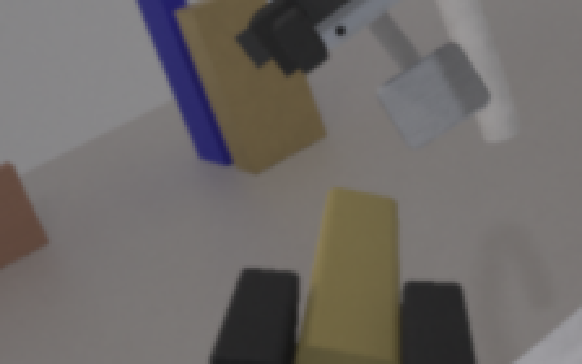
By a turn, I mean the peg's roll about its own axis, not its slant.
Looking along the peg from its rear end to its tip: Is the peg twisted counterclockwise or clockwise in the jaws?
Clockwise
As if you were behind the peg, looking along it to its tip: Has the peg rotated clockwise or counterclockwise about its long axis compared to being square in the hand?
Clockwise
